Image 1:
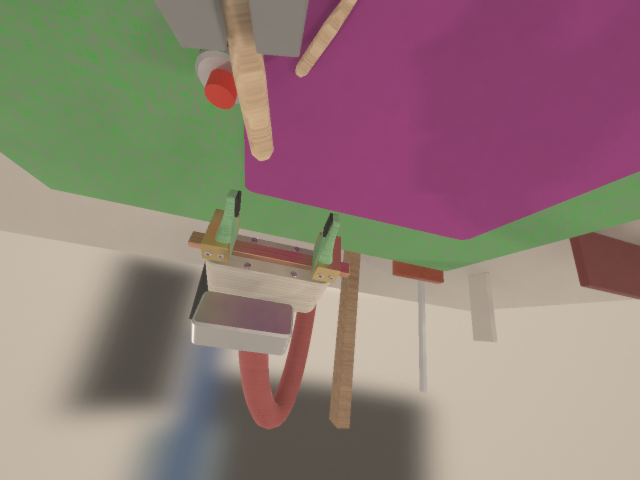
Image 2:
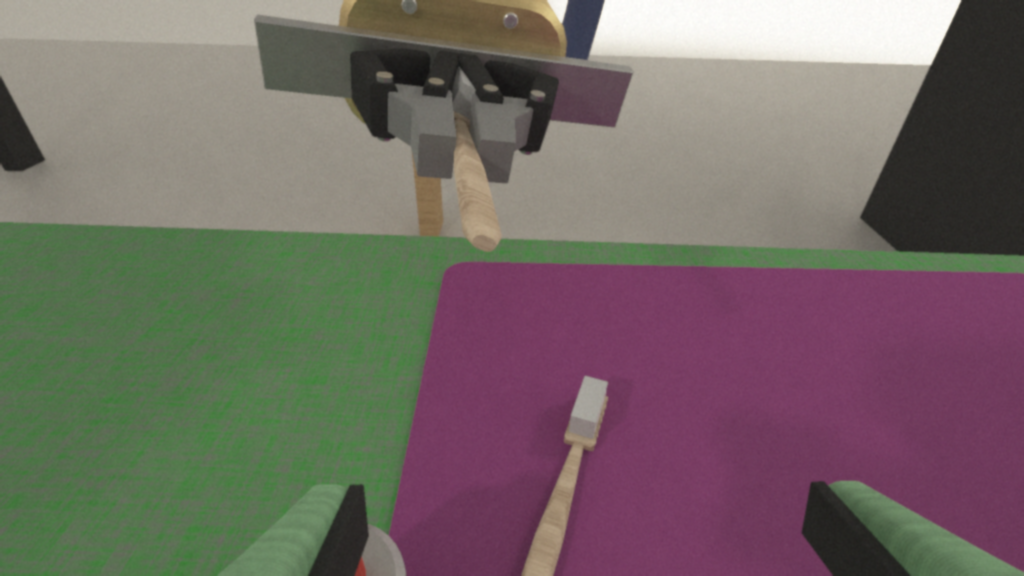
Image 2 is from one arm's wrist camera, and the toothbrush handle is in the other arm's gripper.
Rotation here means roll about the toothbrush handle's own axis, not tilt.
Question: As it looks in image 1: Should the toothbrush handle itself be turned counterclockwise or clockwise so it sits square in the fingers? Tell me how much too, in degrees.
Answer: Clockwise, 22 degrees
